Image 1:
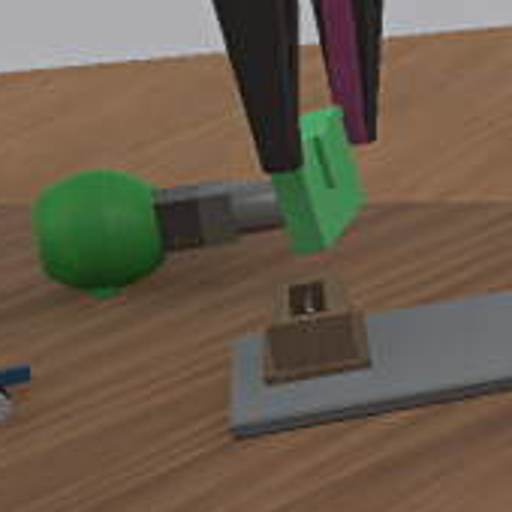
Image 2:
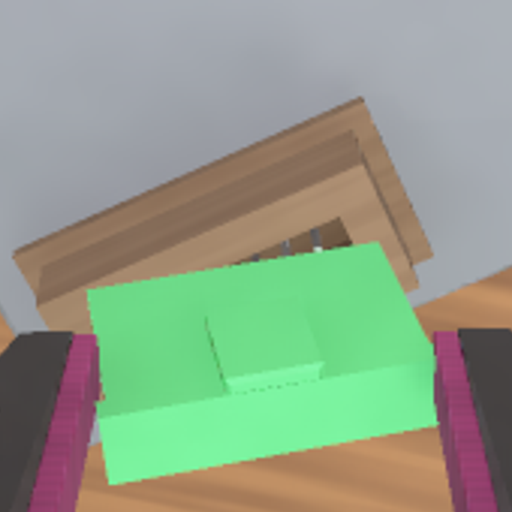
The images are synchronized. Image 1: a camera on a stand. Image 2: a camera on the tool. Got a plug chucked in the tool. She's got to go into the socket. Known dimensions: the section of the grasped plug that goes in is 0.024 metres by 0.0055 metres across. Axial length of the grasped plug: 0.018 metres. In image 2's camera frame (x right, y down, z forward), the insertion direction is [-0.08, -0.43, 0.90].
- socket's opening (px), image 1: [307, 298]
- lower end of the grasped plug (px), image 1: [332, 228]
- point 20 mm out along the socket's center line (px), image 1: [287, 187]
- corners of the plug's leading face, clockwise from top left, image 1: [336, 207], [366, 202], [327, 250], [295, 256]
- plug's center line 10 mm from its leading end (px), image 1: [315, 175]
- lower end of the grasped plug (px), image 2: [236, 292]
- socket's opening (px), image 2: [229, 297]
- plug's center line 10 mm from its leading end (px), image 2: [258, 359]
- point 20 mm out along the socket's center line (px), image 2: [239, 414]
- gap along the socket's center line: 12 mm
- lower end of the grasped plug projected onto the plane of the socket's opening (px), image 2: [230, 228]
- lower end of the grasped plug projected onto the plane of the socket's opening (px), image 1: [344, 296]

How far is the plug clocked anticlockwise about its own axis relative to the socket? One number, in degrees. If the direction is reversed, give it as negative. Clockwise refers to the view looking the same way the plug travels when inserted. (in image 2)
-19

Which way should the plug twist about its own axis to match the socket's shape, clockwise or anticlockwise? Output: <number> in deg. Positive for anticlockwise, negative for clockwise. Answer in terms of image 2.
19

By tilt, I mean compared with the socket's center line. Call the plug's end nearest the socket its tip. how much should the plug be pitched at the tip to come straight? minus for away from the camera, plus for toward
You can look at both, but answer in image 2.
-5°

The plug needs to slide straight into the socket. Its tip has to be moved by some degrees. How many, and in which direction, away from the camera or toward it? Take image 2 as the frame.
5 degrees, away from the camera.

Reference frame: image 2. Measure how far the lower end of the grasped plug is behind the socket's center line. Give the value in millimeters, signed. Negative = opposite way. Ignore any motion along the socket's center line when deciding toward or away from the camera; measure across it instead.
-7

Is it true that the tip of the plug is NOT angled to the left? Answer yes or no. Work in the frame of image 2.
no

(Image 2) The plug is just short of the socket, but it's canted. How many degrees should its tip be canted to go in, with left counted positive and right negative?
-7°

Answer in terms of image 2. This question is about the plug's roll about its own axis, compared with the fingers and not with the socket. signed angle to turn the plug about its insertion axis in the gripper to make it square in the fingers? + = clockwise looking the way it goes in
+4°

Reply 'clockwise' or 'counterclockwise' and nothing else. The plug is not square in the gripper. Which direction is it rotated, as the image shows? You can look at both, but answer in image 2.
counterclockwise
